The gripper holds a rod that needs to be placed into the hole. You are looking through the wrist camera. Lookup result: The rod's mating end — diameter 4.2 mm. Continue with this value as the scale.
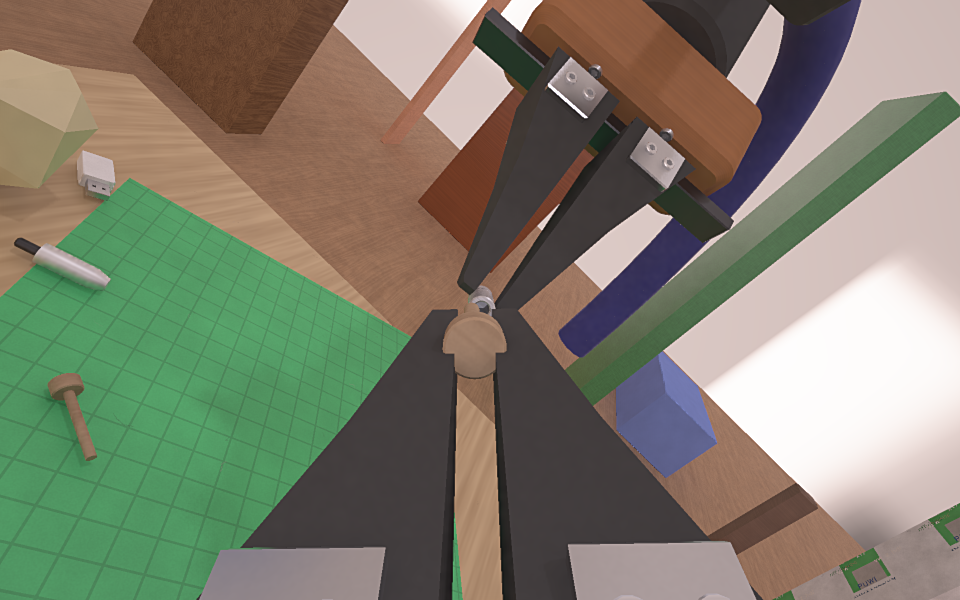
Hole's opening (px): (481, 310)
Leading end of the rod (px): (471, 310)
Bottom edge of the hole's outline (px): (481, 317)
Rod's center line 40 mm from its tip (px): (474, 347)
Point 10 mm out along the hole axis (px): (482, 316)
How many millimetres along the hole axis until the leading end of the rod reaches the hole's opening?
Can't tell exactly from nearly end-on: probably 5 to 21 mm. A side view would help.
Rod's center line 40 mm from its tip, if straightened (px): (470, 346)
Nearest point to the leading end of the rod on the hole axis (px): (481, 316)
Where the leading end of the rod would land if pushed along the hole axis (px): (471, 304)
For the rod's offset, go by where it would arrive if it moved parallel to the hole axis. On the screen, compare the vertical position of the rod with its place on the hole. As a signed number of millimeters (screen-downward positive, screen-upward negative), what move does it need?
+1.7 mm
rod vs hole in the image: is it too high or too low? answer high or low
high
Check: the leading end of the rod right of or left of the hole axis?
Left
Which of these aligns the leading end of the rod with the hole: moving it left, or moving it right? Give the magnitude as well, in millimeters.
Right, 2.8 mm
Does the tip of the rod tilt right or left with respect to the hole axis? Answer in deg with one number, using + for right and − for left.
-1
